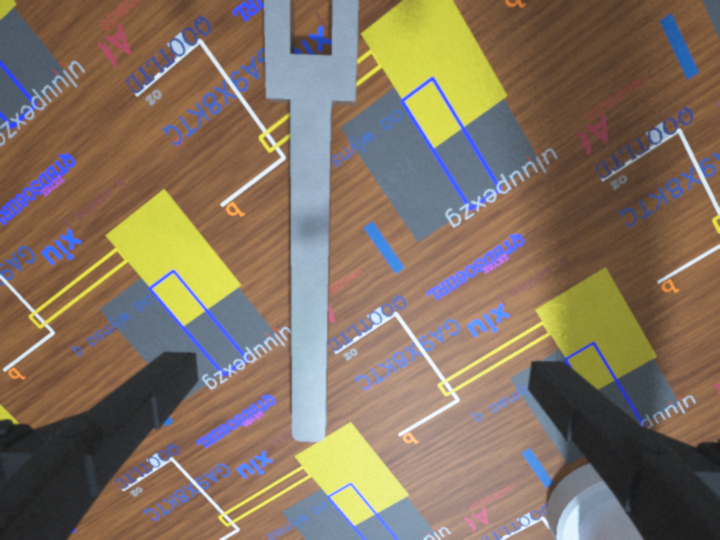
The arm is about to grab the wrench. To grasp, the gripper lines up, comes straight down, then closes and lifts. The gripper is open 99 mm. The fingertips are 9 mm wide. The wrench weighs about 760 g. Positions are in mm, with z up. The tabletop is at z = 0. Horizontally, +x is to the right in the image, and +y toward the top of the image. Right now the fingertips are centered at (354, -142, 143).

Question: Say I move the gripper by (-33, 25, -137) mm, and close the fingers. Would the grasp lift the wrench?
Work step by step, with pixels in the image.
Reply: Open fingertips: (233, 224) and (391, 228)
Their height above the table: 6 mm
Way in: clear.
The fingers overlap it by 8 mm from their tips.
Width at the pads: 22 mm
Once gripped, the pads press on it head-on.
Weight: about 760 g
Center of mass: (311, 225), 1 mm horizontally from the middle of where it's gripped
The pads can hold that.
Answer: Yes

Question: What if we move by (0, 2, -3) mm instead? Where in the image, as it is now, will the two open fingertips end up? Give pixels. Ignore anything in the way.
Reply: (201, 356) and (525, 364)

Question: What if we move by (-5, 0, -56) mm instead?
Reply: (239, 305) and (464, 310)
